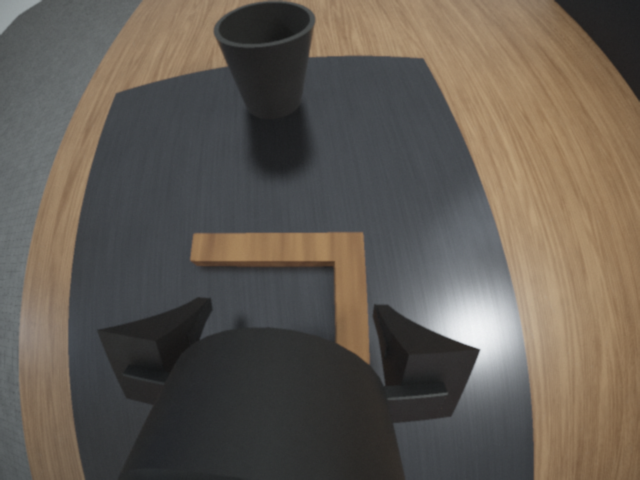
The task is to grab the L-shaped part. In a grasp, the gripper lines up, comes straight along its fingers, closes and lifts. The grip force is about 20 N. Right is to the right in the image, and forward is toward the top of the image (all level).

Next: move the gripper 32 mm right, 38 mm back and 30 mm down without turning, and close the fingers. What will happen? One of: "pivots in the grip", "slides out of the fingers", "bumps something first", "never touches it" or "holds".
holds

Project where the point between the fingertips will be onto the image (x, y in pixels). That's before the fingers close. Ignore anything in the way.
(353, 383)

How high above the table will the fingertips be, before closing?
7 mm

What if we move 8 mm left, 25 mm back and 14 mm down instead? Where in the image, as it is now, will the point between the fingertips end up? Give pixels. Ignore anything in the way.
(276, 360)

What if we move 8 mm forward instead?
(291, 290)
